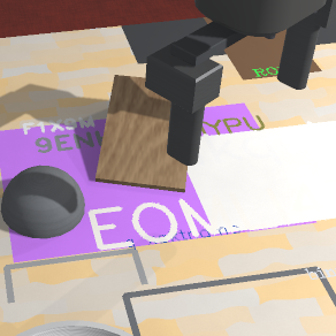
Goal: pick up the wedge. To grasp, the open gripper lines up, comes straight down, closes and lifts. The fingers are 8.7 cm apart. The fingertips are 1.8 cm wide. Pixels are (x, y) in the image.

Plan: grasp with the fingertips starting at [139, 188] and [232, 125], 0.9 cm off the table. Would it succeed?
No
